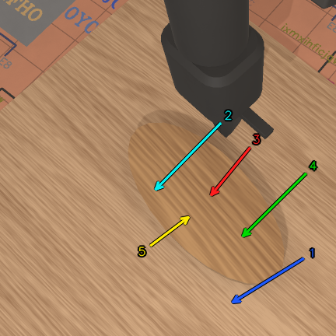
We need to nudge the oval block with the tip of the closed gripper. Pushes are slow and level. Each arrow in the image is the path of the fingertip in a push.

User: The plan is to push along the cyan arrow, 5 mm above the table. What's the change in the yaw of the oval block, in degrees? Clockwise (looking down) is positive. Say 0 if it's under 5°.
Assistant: -34
